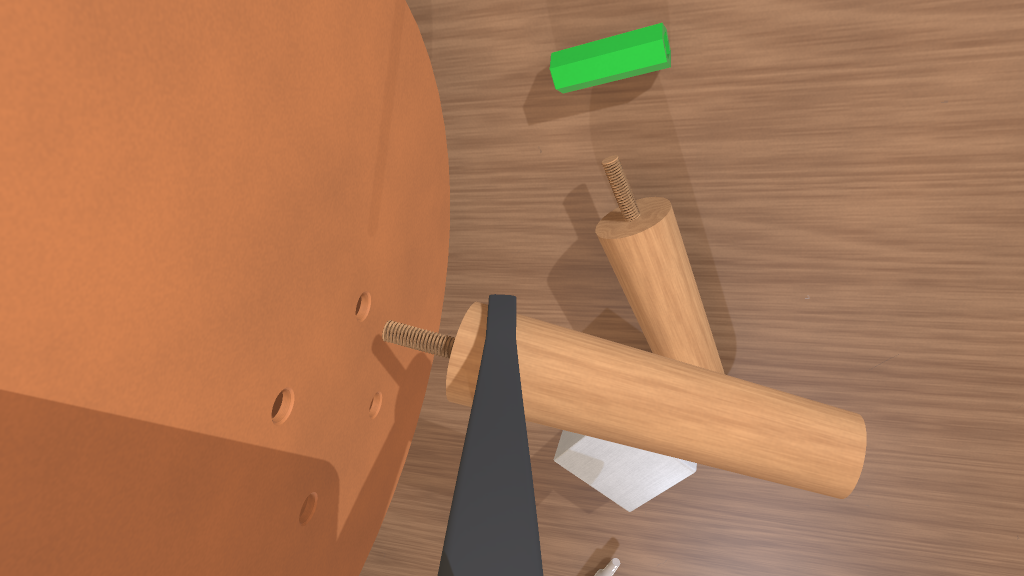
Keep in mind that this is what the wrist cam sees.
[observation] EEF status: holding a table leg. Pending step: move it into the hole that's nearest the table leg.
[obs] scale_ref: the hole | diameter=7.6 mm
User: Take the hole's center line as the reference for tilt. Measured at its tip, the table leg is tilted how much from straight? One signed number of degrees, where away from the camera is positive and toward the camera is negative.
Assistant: -1.5°
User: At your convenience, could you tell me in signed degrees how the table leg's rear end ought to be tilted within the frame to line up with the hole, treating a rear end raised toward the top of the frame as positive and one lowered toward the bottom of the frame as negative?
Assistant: +1.8°
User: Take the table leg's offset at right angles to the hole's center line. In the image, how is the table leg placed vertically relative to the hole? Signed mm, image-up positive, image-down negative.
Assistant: -4.7 mm
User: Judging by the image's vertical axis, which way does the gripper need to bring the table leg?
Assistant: Up
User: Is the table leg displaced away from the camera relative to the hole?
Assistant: Yes
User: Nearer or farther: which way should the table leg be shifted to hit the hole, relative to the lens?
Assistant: Nearer
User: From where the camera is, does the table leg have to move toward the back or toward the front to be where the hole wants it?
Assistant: front
